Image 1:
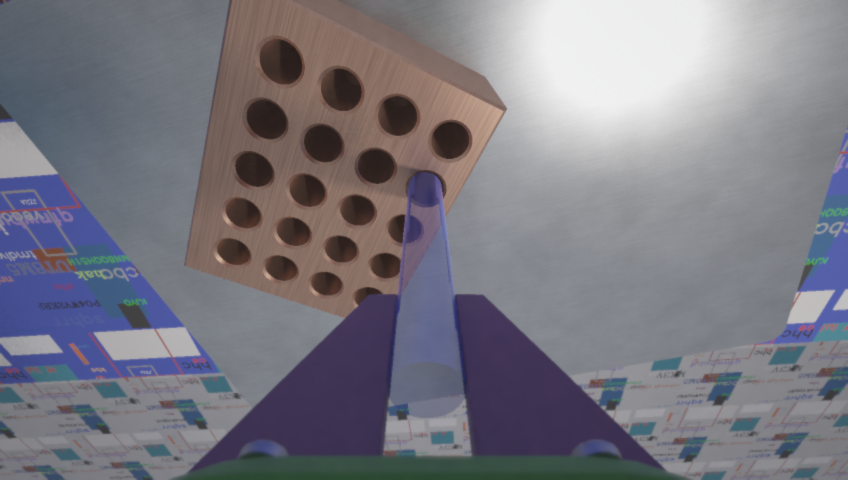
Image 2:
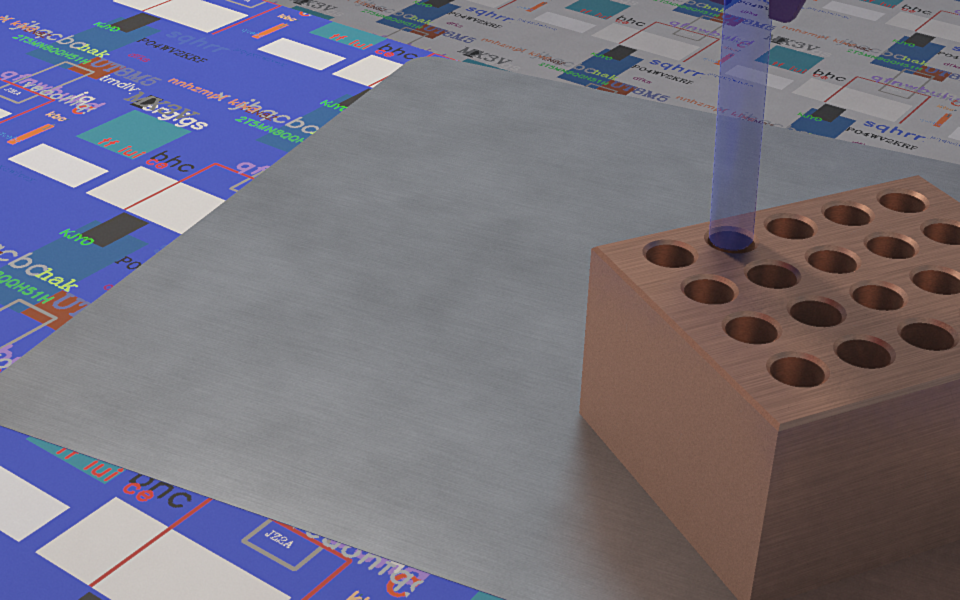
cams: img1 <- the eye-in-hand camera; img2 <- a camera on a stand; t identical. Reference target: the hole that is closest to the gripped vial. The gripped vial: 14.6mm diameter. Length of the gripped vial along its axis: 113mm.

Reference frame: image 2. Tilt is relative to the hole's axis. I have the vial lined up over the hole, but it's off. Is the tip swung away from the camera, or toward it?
Away from the camera.
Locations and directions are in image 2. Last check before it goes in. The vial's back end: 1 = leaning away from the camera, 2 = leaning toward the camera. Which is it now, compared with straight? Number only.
2
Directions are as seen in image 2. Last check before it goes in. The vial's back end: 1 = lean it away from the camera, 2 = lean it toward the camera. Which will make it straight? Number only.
1
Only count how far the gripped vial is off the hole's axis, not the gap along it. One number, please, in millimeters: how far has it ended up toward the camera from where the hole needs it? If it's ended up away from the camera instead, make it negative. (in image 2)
+1 mm
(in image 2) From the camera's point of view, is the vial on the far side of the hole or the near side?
The near side
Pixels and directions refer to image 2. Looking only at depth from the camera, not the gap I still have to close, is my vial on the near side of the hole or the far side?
It's on the near side.
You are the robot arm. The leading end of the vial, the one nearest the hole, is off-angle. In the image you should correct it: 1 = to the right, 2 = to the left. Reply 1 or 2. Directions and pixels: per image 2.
2
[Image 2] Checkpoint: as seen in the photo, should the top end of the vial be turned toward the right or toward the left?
right
